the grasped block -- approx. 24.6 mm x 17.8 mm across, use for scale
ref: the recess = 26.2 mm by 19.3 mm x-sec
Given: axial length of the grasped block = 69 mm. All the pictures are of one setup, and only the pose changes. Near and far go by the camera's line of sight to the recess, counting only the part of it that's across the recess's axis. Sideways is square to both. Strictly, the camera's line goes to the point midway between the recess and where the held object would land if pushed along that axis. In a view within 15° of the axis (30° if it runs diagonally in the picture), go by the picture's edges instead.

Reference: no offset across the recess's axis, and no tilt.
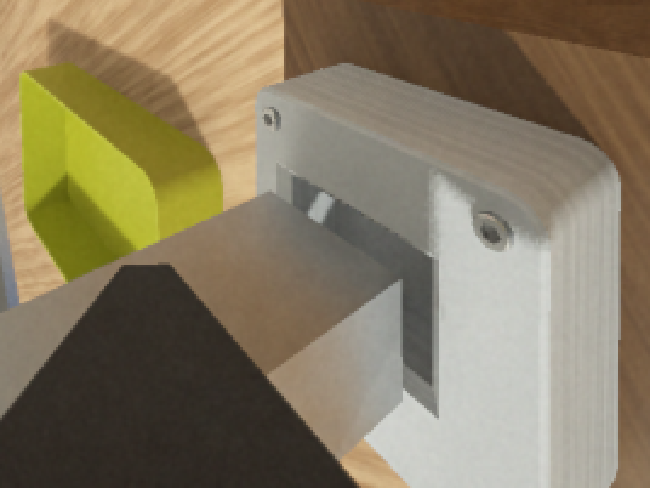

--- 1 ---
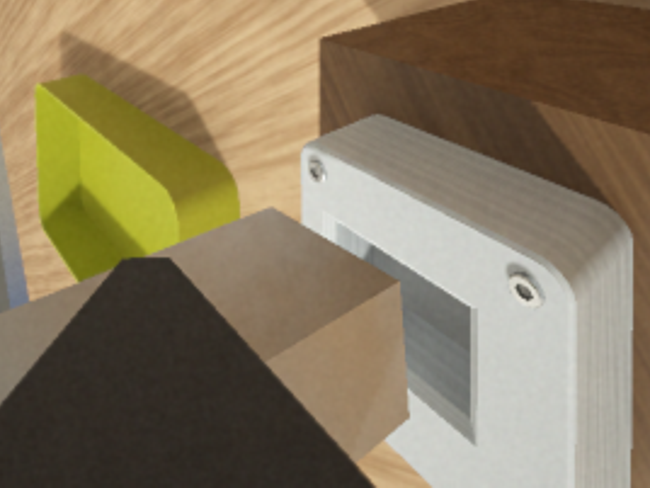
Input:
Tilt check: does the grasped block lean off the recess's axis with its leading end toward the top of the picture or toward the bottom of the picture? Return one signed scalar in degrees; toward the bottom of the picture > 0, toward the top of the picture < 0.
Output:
2
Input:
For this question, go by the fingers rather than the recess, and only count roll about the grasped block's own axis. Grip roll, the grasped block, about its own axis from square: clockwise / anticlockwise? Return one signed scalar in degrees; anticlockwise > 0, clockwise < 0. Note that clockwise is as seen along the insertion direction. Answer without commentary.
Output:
6
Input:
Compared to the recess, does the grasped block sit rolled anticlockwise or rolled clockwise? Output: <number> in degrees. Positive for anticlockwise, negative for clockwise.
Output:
6
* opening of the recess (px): (389, 313)

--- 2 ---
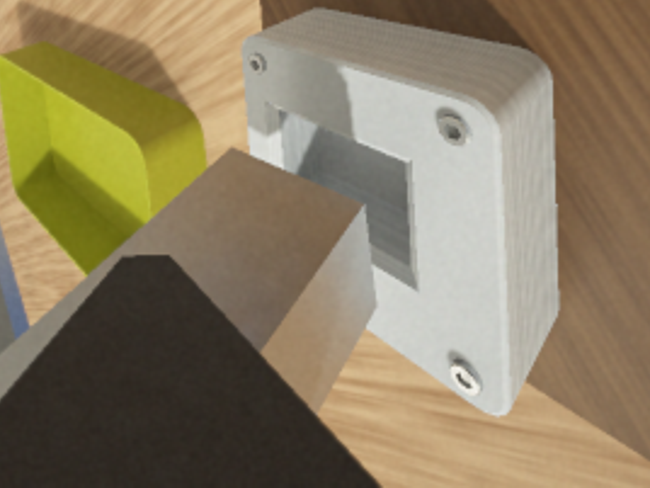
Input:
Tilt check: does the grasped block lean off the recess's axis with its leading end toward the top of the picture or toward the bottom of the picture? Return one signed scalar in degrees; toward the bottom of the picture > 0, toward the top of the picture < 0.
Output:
-8
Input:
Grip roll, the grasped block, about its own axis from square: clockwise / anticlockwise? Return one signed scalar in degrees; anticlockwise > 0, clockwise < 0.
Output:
1
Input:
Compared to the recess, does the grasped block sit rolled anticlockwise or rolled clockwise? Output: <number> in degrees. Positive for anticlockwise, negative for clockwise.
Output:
0
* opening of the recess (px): (332, 185)

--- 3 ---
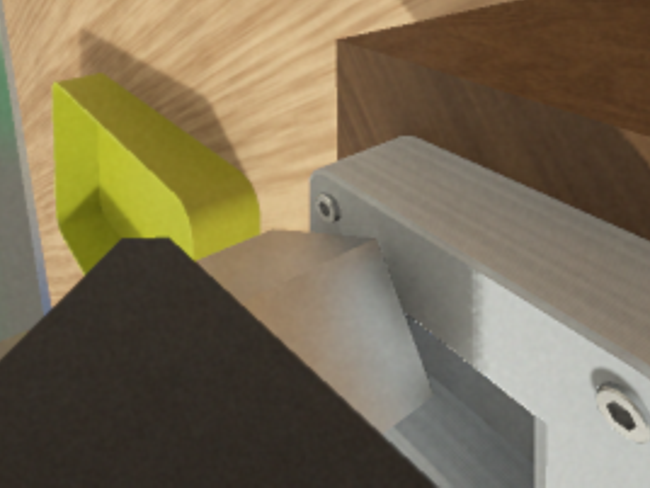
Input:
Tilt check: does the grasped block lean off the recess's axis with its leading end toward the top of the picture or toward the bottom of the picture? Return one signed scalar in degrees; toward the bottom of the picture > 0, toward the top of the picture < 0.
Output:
1
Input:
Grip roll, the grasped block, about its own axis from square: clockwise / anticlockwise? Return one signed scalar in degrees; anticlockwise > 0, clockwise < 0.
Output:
28
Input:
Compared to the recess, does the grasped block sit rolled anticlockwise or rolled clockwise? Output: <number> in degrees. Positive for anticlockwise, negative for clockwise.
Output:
28
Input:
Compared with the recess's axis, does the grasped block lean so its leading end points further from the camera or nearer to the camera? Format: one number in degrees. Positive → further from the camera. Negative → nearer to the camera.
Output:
-1
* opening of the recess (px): (420, 404)

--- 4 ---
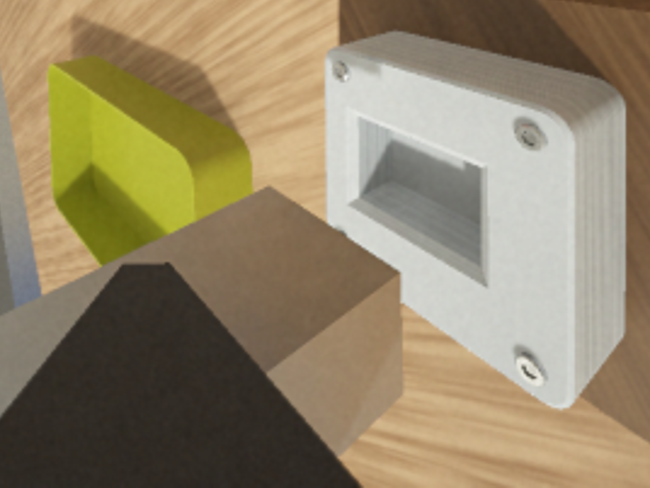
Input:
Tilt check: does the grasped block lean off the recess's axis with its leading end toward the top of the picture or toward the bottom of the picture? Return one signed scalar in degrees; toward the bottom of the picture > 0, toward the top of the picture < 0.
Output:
-1
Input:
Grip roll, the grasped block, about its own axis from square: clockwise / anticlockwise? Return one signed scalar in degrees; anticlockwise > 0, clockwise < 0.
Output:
0
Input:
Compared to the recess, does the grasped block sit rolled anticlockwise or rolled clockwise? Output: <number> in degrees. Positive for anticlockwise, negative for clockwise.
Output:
0
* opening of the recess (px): (408, 186)

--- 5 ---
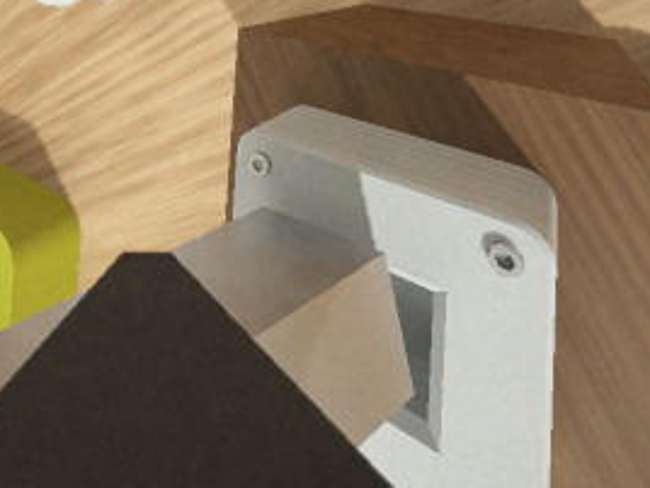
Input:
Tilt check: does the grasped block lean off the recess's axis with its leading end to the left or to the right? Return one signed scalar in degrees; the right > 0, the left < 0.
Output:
14
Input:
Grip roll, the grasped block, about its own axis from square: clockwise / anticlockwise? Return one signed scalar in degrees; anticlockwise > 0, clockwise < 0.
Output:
14
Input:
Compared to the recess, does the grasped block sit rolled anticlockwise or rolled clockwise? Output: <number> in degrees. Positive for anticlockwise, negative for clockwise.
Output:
14
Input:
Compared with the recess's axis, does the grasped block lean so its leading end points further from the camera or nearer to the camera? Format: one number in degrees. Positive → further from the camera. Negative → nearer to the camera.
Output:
-15
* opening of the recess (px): (339, 316)

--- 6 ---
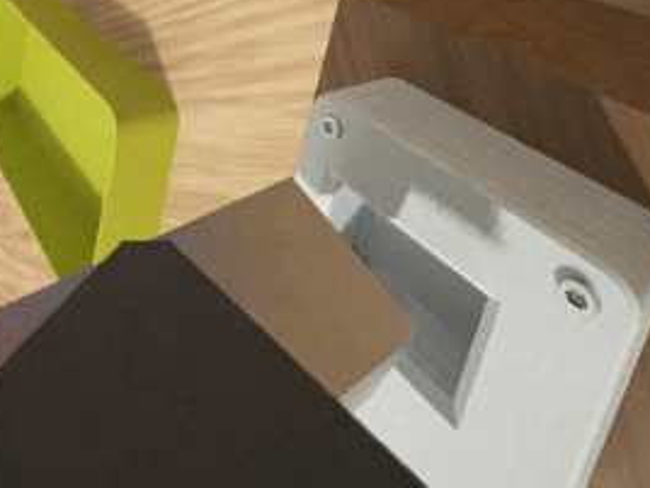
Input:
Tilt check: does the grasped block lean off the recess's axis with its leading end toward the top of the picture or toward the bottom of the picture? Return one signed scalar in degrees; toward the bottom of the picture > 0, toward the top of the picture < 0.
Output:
0
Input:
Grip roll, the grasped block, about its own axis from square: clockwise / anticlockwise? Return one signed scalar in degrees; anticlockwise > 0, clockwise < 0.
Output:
-25
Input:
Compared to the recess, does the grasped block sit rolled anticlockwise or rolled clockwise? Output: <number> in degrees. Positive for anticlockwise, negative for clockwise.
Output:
-13
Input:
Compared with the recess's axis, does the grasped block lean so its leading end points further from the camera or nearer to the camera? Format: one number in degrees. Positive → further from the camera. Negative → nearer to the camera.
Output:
-6
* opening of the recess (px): (383, 283)
